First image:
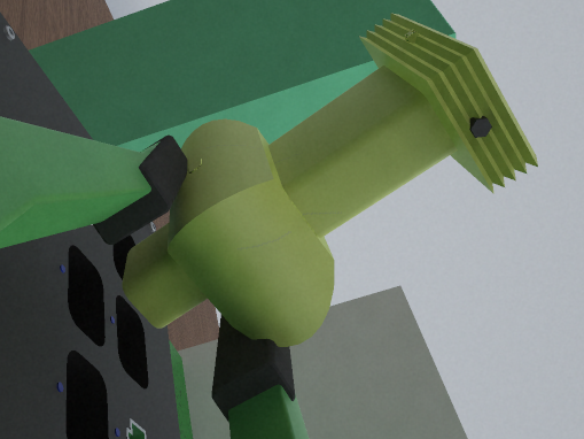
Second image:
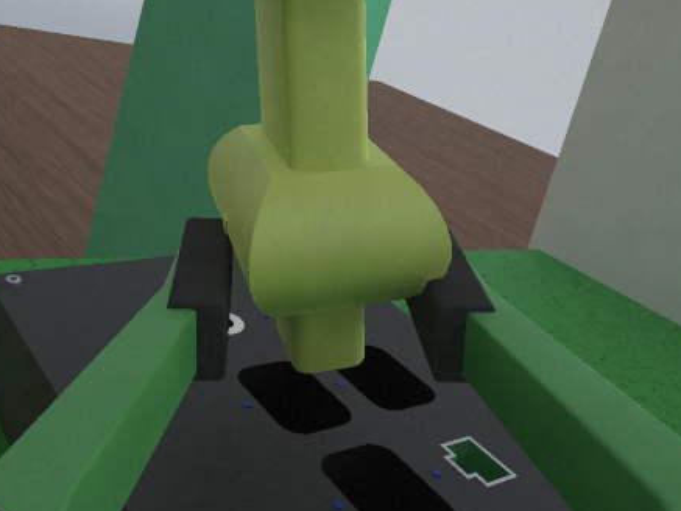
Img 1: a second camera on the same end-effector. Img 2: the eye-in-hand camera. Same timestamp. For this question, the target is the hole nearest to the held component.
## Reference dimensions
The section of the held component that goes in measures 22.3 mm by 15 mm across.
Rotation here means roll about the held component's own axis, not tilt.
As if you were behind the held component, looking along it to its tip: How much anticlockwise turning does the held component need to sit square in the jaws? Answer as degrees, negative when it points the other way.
-10
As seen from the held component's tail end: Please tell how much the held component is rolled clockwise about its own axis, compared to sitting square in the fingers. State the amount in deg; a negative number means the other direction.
-10
